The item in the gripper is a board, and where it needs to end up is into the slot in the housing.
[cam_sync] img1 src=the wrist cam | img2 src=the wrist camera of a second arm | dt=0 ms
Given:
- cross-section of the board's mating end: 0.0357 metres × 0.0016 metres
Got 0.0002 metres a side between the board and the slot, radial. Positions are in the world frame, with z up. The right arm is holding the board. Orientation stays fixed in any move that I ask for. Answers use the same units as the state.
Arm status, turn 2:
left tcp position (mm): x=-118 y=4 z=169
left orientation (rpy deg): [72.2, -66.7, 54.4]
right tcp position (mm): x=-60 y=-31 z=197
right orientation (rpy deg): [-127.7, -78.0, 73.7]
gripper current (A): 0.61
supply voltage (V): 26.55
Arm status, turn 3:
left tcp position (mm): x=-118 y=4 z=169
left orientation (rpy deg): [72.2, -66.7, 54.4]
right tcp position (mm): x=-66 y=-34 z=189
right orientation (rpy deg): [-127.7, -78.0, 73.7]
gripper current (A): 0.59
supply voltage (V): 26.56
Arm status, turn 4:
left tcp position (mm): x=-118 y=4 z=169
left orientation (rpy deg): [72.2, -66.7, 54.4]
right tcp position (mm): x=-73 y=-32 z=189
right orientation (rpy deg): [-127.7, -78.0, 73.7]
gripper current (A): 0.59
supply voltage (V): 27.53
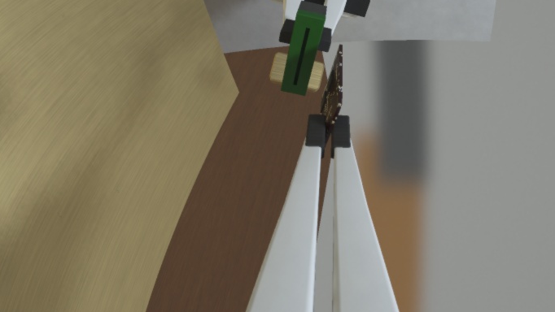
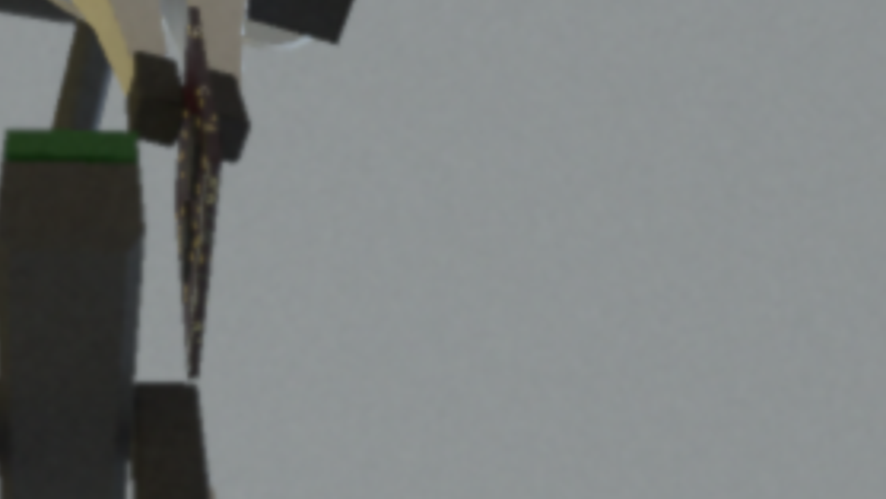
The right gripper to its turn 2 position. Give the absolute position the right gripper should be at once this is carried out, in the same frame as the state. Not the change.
x=-60 y=-31 z=197
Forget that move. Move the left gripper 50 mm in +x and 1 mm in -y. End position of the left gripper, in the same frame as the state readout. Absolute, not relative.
x=-68 y=3 z=169
